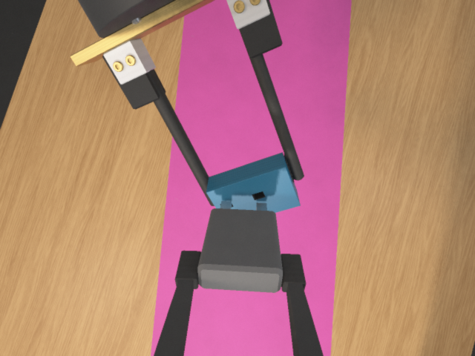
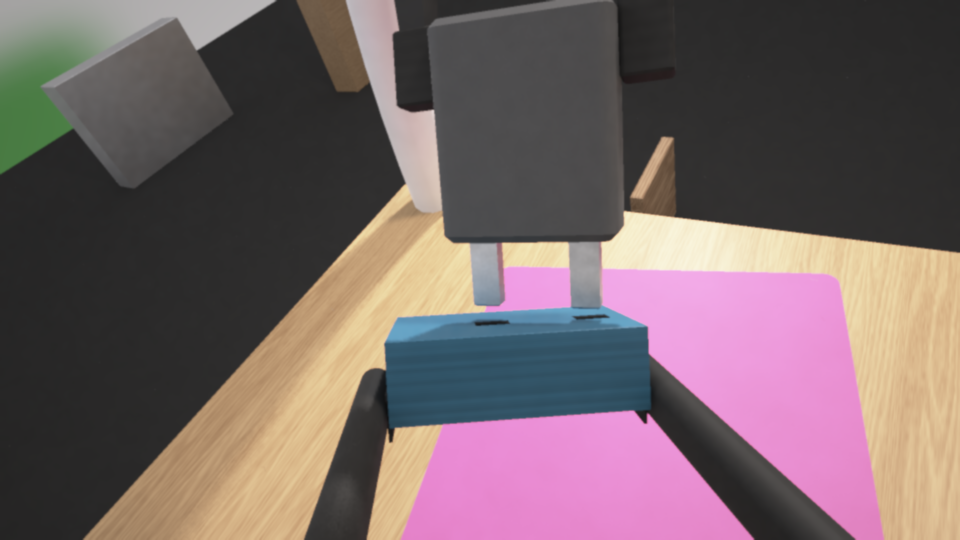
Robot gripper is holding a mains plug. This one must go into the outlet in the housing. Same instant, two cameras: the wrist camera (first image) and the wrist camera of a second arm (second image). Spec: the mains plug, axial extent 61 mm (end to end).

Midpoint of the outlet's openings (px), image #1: [242, 200]
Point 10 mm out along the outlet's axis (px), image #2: [539, 274]
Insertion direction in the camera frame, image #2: [0.05, 1.00, 0.07]
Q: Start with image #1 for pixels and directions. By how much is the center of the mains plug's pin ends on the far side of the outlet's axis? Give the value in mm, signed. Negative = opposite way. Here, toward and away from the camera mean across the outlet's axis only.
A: 0
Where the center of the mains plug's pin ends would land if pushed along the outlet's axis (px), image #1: [243, 200]
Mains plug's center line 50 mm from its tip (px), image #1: [240, 263]
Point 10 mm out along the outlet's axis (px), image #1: [242, 211]
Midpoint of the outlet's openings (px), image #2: [541, 319]
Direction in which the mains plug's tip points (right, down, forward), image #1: [0.06, -0.47, 0.88]
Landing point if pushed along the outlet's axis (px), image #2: [537, 319]
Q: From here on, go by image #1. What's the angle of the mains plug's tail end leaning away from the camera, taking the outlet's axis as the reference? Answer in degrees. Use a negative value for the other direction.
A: -8
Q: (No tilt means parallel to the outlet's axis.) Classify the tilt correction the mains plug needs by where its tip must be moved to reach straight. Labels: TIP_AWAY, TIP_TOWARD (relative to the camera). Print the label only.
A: TIP_TOWARD
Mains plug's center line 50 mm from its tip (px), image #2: [525, 68]
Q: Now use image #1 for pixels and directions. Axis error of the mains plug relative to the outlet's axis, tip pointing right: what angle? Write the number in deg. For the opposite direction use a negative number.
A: 1
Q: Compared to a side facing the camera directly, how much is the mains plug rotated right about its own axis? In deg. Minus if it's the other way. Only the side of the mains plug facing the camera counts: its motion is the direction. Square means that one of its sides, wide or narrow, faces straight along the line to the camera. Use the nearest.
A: -1
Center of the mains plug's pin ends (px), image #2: [537, 305]
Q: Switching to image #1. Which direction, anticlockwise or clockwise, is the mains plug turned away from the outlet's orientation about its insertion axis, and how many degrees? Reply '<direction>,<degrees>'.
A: clockwise,24
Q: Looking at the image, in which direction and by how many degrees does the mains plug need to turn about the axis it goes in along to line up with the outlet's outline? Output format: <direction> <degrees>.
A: counterclockwise 24
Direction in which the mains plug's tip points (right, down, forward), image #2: [0.07, 0.98, 0.20]
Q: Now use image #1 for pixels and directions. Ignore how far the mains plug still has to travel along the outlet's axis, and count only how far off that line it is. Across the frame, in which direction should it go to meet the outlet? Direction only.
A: left
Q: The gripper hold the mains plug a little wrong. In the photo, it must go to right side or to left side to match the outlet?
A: Left side
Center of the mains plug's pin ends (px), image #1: [243, 204]
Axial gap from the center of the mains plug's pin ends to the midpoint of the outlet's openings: 3 mm
